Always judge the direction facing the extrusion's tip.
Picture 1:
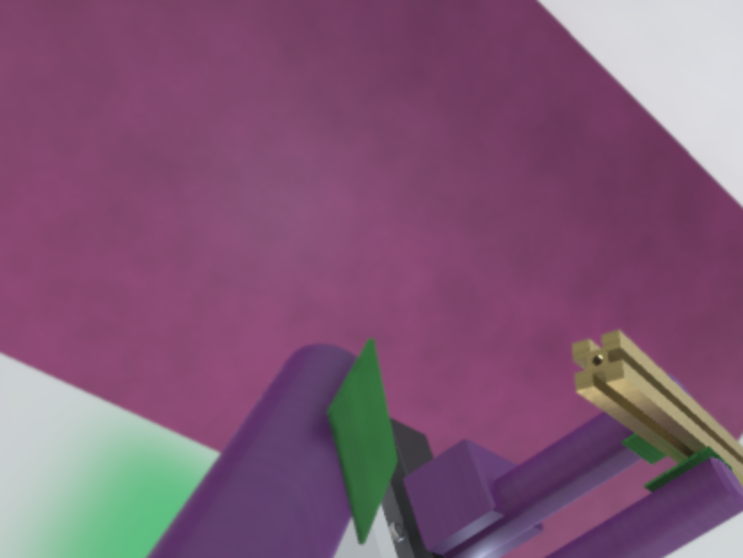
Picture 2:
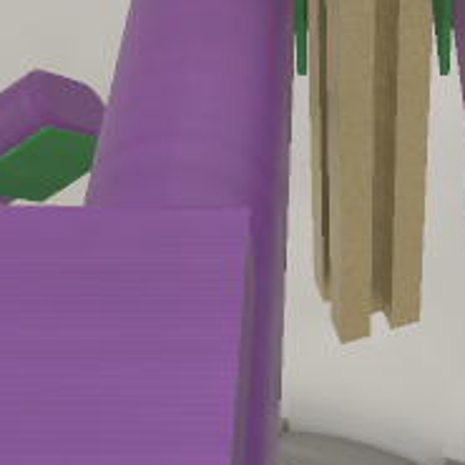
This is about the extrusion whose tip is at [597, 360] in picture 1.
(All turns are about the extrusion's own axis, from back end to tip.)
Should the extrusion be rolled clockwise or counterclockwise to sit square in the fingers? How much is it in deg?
20° counterclockwise
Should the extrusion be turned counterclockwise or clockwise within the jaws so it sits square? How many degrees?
20° counterclockwise
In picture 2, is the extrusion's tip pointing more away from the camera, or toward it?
Away
